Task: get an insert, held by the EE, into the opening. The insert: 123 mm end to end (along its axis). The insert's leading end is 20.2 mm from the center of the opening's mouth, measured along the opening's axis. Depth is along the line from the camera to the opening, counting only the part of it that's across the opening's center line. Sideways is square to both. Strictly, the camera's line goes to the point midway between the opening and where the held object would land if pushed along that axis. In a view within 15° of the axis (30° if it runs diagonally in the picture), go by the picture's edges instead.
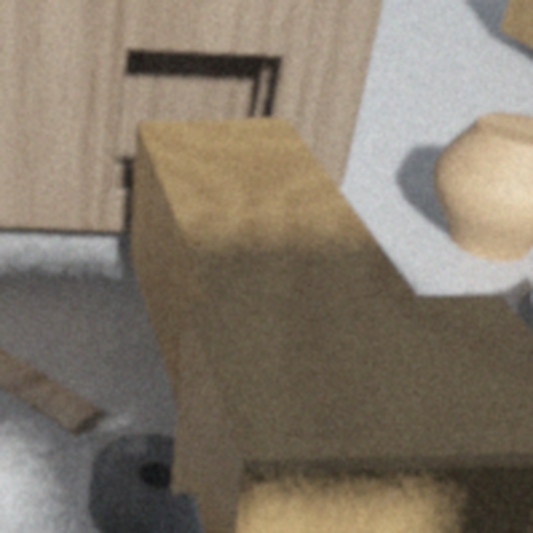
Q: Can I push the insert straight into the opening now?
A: Not yet. Tilt the insert's rear end 2 degrees left and 2 degrees away from the camera, pivoting on its tip. Turn it 4 degrees clockwise, as seen from its rear end. Shift the insert 2.5 mm right and 4.7 mm towards the camera. Then slide it straight in.
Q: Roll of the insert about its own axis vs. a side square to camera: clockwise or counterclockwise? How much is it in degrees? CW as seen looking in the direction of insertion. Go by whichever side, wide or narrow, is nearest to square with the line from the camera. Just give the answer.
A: clockwise, 27 degrees
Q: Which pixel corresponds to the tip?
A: [206, 188]
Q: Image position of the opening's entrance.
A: [195, 126]
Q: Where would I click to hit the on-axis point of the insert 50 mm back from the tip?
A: [263, 304]
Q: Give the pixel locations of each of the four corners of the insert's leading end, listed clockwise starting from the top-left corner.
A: [136, 121], [286, 117], [272, 251], [130, 255]
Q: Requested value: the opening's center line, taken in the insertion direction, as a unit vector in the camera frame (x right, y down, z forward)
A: [0.00, -0.49, 0.87]
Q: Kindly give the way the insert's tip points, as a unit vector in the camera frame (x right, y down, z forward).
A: [-0.03, -0.45, 0.89]
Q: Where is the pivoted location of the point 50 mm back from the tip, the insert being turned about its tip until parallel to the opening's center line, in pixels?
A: [254, 317]
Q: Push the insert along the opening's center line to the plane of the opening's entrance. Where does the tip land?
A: [191, 148]
